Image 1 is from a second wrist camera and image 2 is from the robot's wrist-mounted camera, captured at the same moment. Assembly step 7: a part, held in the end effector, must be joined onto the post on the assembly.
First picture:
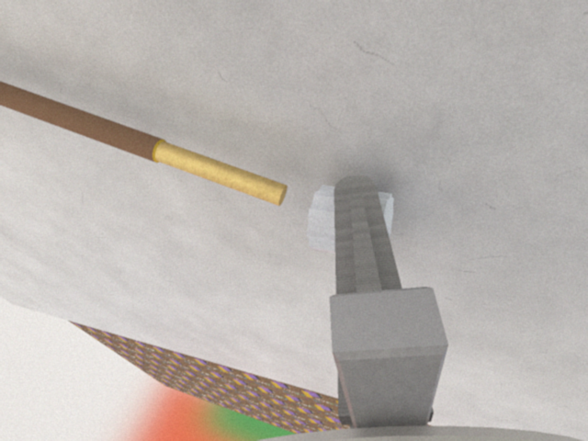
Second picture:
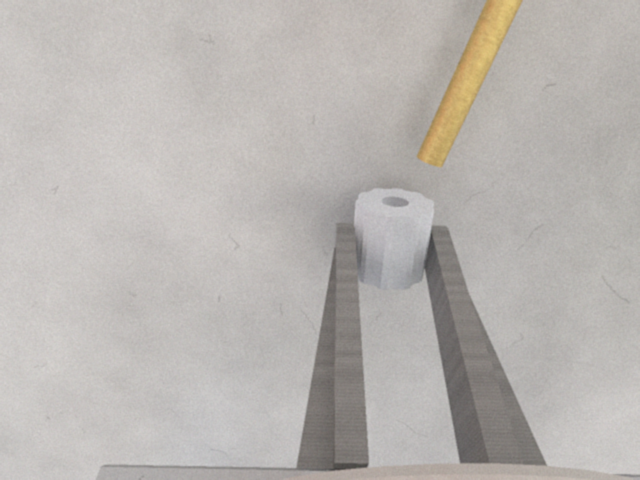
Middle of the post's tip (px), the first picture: [283, 195]
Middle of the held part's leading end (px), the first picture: [319, 217]
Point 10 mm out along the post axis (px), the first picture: [313, 206]
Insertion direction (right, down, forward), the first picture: [-0.93, -0.34, 0.14]
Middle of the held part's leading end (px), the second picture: [395, 201]
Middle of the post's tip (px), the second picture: [429, 161]
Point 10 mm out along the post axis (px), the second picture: [412, 197]
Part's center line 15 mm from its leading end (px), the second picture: [389, 252]
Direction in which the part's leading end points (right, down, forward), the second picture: [0.03, -0.89, -0.46]
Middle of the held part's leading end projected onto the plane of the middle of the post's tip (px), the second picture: [415, 156]
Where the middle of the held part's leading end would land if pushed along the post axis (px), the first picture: [281, 204]
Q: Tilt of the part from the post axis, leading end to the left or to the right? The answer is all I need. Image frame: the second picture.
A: Left
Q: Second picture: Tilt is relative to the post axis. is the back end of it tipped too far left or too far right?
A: right
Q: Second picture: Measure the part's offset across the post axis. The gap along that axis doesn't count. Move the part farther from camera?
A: Yes
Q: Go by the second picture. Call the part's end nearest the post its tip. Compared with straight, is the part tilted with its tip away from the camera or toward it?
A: It's tilted with its tip toward the camera.
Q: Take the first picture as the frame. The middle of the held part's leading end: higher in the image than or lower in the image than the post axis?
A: Lower
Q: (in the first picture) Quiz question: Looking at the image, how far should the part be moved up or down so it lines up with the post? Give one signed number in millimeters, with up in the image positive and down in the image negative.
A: +3 mm
